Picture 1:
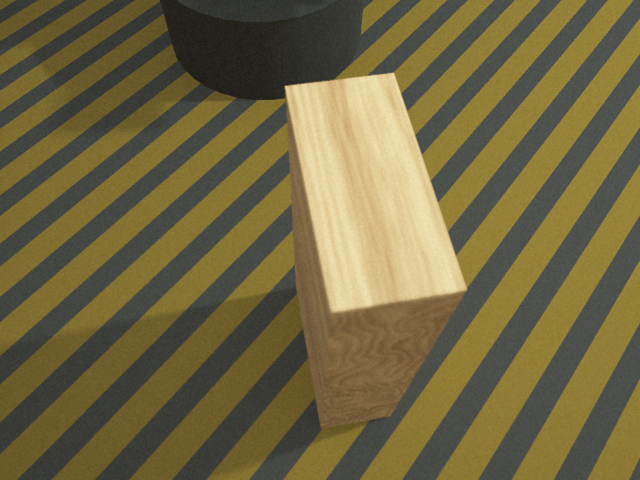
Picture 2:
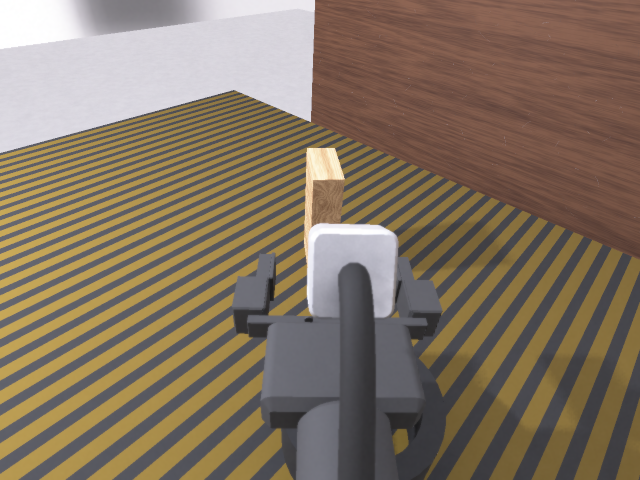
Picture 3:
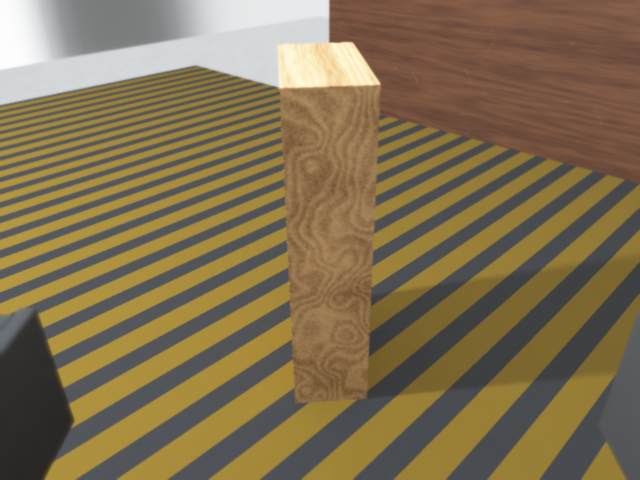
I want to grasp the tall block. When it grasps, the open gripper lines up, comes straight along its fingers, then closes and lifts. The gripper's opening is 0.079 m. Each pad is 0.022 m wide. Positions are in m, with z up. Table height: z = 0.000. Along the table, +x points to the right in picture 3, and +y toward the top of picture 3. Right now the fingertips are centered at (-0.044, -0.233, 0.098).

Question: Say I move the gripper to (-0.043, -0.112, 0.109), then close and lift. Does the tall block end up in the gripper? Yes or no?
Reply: Yes

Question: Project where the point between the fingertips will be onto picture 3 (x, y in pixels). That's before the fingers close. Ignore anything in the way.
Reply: (330, 77)

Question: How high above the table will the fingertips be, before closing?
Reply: 0.109 m

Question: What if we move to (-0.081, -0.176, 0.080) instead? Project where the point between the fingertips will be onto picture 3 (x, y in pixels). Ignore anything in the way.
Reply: (182, 261)

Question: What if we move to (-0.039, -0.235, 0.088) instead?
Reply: (367, 426)
